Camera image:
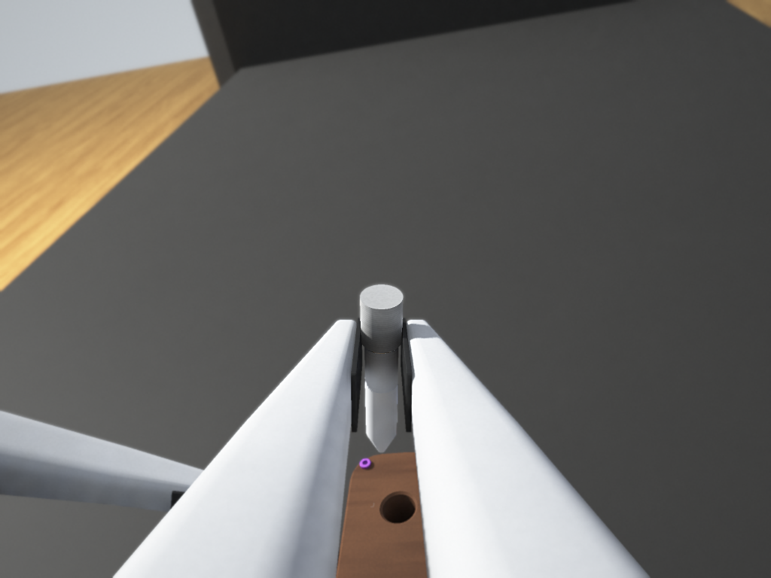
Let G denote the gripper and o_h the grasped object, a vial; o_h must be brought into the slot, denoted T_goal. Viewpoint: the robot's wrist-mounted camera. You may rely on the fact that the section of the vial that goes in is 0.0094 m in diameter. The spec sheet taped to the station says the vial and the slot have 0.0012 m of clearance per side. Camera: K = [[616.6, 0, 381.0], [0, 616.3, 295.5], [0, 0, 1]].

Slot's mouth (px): [398, 507]
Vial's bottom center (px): [381, 449]
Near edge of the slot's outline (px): [402, 521]
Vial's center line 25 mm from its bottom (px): [381, 391]
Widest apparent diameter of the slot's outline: 34 px
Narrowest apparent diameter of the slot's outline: 28 px
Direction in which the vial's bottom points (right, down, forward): [0.00, 0.82, 0.57]
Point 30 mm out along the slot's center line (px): [382, 448]
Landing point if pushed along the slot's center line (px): [398, 510]
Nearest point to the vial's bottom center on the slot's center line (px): [381, 447]

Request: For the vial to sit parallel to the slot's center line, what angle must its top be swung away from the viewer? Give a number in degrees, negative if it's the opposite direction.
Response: 3

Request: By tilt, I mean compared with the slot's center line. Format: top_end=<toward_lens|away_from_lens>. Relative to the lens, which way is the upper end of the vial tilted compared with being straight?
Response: top_end=toward_lens

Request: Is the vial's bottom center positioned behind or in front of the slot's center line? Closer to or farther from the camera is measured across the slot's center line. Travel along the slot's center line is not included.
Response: In front

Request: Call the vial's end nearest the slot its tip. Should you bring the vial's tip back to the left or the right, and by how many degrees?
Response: The right, 11°
